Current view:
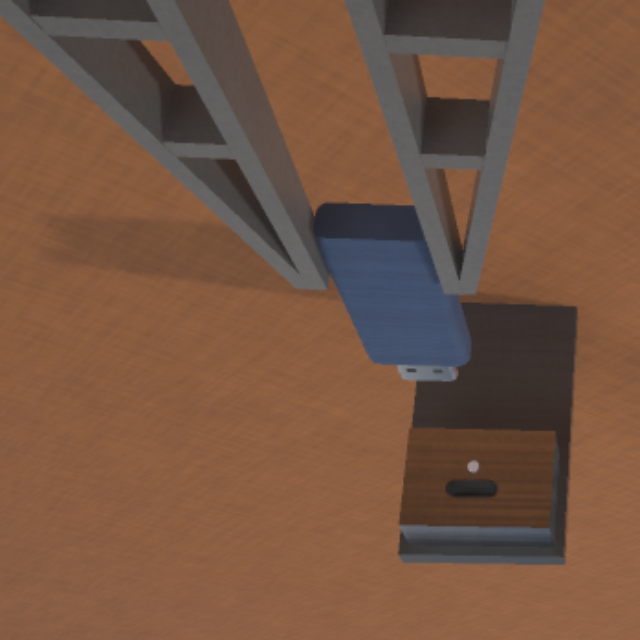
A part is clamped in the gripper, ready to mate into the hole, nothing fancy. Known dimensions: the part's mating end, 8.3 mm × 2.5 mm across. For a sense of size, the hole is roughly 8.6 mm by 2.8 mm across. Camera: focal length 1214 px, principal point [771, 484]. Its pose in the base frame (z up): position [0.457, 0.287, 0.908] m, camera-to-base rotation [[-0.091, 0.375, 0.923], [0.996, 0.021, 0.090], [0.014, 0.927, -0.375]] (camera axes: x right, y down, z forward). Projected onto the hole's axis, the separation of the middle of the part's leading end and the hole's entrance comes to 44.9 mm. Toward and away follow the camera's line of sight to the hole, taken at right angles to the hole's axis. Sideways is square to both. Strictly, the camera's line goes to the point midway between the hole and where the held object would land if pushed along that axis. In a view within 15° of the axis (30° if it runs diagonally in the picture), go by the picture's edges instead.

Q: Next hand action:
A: It's lined up and straight, so guide it straight in.

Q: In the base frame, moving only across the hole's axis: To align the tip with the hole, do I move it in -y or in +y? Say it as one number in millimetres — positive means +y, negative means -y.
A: 0.0

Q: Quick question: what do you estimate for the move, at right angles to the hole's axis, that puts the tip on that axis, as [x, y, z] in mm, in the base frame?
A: [0.0, 0.0, 0.0]

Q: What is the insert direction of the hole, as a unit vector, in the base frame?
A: [1.00, 0.00, 0.00]

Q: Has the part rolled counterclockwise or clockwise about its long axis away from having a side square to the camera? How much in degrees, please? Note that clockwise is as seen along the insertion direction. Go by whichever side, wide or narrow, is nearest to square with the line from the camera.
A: Clockwise, 23°

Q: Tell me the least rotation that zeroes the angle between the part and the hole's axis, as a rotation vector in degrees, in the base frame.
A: [0, 0, 0]

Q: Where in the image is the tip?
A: [429, 373]

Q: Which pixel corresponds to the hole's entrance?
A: [471, 488]

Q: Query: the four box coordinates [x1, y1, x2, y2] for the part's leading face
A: [400, 365, 458, 381]

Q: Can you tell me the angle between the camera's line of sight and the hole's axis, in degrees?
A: 23°

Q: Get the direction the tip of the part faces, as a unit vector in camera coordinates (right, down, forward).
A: [-0.09, 0.38, 0.92]

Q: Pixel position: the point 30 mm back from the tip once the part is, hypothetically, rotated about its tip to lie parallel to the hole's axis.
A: [388, 260]

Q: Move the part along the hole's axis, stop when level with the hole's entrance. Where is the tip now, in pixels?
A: [471, 488]
